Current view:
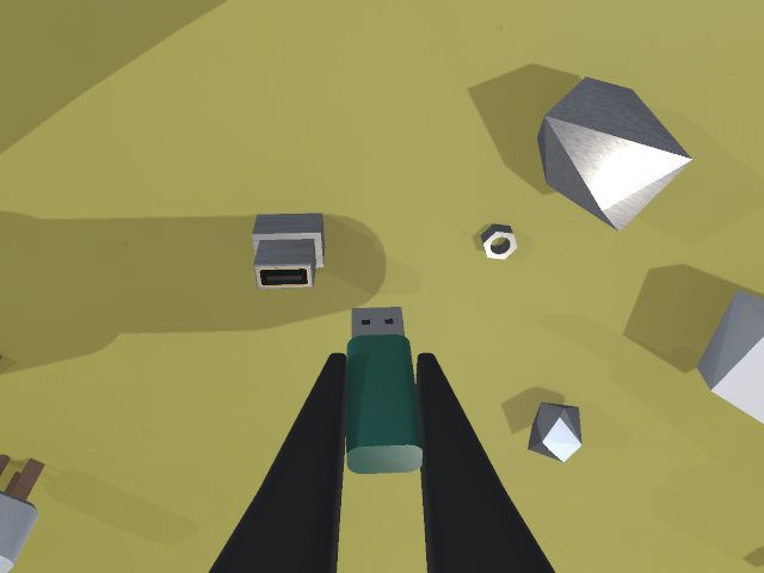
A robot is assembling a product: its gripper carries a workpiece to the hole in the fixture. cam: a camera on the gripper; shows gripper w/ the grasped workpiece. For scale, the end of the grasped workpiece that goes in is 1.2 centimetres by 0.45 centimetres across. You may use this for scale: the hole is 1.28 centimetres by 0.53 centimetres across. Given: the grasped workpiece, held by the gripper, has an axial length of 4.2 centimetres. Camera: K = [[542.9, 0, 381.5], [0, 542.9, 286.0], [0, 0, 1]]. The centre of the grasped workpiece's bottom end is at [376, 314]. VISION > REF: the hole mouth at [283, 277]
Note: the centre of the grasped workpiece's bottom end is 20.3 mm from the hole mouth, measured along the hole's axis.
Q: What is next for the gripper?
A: Move the workpiece 24 mm left and 5 mm away from the camera. Then push it straight in.
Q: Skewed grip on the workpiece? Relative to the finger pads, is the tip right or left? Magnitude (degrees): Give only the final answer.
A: Left, 3 degrees
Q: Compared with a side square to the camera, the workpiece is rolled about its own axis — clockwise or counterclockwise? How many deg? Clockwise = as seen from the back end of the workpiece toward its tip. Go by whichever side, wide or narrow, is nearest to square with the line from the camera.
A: Clockwise, 2 degrees
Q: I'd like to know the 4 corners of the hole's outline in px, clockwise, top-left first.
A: [259, 269], [306, 268], [308, 284], [261, 285]
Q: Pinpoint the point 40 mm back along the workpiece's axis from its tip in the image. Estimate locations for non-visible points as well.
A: [384, 450]
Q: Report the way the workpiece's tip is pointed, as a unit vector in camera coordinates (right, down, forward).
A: [-0.04, -0.58, 0.81]
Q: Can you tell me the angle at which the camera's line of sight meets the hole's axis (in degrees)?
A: 36 degrees
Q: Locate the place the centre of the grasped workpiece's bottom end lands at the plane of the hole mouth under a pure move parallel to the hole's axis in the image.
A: [374, 266]
